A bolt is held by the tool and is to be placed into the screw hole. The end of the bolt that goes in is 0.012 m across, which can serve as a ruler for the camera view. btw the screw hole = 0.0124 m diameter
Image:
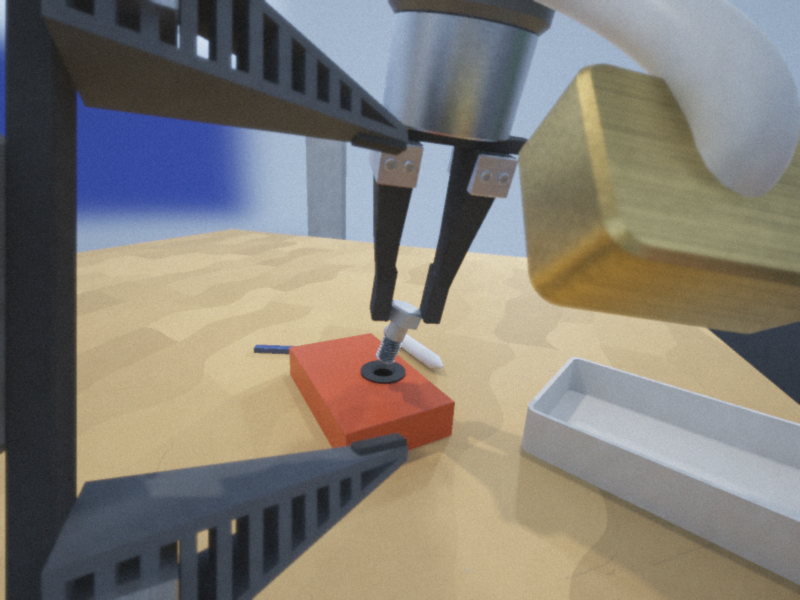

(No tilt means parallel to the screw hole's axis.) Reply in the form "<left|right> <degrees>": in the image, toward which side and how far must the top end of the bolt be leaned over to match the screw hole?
left 20
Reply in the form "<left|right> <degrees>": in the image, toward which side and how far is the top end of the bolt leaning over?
right 20
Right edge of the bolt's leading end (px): (393,362)
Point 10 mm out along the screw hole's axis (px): (383,356)
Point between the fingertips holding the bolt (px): (404,315)
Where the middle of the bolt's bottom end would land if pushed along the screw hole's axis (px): (383,381)
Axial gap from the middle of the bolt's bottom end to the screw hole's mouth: 15.4 mm
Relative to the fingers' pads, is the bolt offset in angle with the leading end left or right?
Left
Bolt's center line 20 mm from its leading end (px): (397,330)
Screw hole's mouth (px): (383,370)
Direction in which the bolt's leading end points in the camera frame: [-0.37, 0.89, 0.26]
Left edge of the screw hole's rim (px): (373,369)
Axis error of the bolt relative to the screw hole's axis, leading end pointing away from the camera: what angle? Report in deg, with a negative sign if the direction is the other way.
-1
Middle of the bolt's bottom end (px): (384,358)
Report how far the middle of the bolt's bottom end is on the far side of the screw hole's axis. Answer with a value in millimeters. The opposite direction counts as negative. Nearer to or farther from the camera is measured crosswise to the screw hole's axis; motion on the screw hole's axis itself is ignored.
-14.1
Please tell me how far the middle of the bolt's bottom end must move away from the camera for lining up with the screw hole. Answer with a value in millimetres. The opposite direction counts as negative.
14.1
